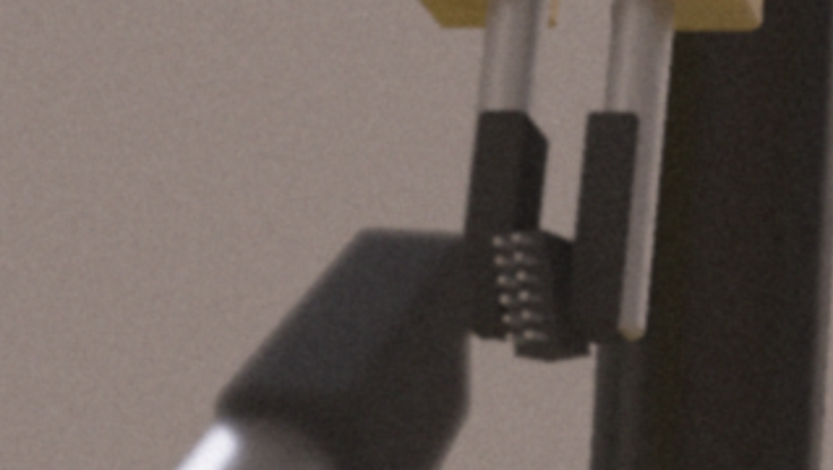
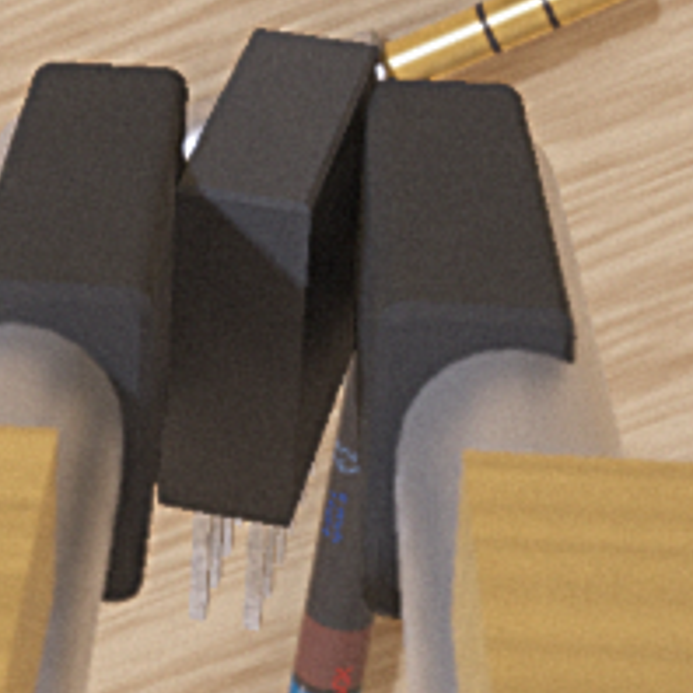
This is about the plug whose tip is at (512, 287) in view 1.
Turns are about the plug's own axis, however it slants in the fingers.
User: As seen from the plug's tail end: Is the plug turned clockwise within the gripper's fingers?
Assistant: Yes

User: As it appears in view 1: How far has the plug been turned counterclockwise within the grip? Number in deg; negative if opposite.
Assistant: 11

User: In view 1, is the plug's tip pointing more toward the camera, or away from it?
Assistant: Toward
